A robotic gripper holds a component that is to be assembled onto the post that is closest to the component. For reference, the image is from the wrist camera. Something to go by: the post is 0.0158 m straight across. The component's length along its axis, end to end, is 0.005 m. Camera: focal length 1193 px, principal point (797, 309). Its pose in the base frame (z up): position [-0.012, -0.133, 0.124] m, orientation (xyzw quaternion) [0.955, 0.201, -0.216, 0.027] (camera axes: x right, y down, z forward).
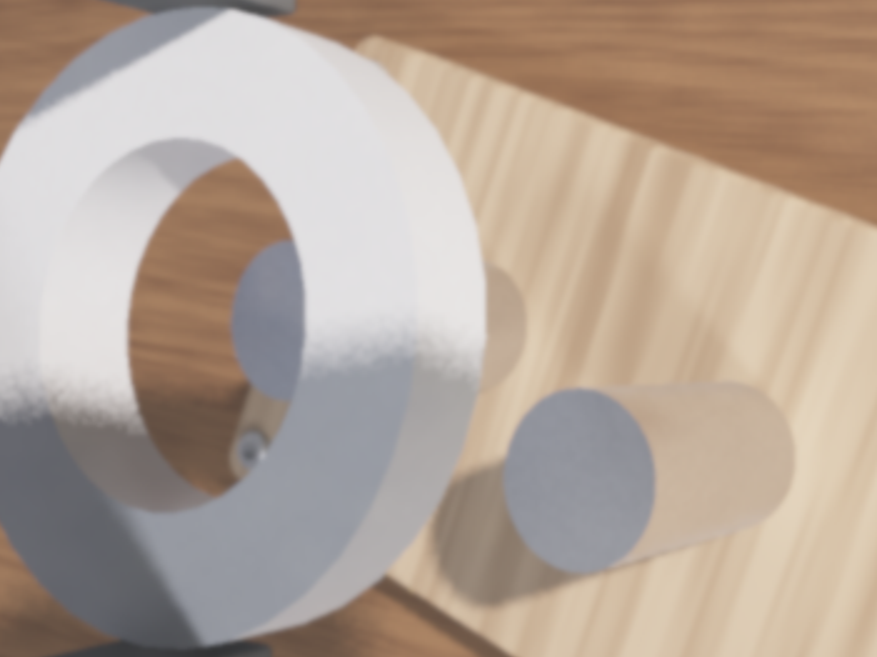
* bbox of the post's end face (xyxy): [503, 387, 656, 572]
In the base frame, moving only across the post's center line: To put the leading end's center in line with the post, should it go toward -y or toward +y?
-y
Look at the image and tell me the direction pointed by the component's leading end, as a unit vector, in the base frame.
[-0.02, -0.03, -1.00]
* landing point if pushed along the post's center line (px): (600, 336)
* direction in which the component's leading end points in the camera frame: [0.40, 0.05, 0.92]
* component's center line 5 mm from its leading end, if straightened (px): (169, 325)
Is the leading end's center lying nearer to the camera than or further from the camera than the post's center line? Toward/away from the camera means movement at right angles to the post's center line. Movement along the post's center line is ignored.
nearer
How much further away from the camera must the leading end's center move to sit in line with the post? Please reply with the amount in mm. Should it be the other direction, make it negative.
3.2
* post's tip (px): (577, 479)
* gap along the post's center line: 35.9 mm
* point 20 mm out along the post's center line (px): (410, 506)
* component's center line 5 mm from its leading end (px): (171, 324)
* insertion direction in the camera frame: [0.42, 0.03, 0.91]
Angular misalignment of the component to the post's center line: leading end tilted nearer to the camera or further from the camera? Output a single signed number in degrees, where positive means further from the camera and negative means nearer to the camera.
2
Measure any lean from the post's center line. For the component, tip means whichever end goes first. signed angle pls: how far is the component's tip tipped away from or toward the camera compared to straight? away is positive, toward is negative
+2°
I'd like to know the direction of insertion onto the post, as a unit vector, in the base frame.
[0.00, 0.00, -1.00]
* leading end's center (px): (247, 327)
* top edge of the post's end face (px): (572, 387)
